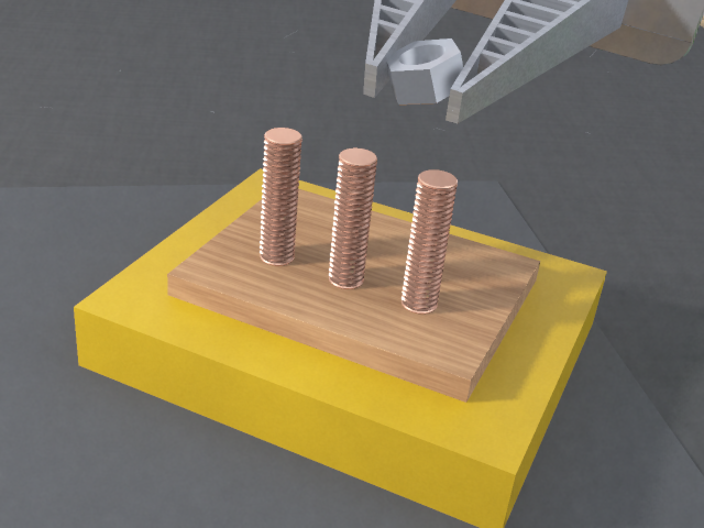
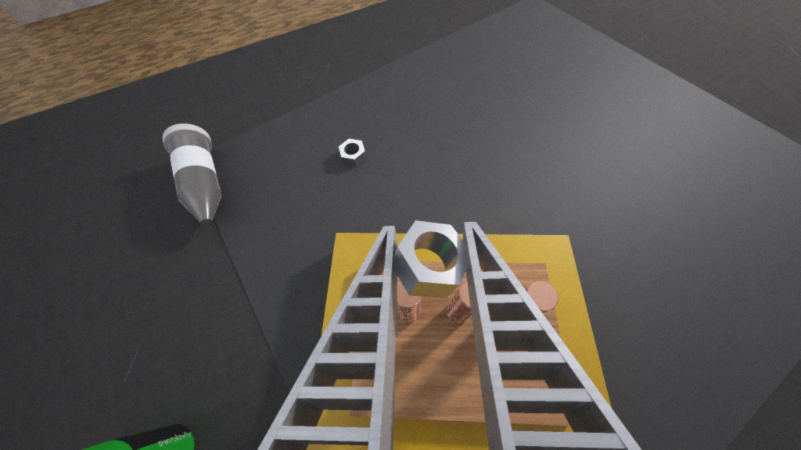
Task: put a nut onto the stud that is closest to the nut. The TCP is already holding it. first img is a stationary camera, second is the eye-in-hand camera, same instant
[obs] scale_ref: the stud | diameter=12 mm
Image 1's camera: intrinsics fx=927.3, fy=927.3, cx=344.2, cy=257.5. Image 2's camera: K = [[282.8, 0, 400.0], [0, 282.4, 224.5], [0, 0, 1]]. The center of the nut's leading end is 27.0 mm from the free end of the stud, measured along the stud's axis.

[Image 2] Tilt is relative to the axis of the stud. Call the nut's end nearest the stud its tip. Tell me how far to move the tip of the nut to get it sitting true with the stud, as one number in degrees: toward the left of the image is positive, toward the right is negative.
-16.0°
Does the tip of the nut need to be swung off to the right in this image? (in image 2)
Yes.
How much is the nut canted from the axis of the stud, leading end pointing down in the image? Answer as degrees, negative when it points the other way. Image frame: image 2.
9.1
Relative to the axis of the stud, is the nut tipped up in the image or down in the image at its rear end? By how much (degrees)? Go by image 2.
Up, 9.1 degrees
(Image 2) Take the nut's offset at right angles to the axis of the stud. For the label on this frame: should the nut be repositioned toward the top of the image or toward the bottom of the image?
Bottom
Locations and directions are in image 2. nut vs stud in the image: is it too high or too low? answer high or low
high
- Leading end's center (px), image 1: (428, 88)
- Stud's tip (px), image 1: (438, 178)
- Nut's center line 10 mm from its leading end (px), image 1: (422, 55)
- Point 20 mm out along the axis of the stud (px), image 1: (447, 114)
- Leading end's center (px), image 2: (425, 267)
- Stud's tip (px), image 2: (407, 292)
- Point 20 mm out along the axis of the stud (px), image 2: (406, 278)
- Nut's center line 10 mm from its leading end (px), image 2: (436, 251)
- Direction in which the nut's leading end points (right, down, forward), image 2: [-0.24, 0.56, 0.79]
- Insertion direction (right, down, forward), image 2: [0.04, 0.44, 0.90]
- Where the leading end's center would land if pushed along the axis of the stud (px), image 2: (422, 287)
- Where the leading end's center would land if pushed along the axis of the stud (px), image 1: (417, 175)
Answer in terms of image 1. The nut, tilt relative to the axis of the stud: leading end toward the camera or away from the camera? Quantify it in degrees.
Away, 4.7 degrees
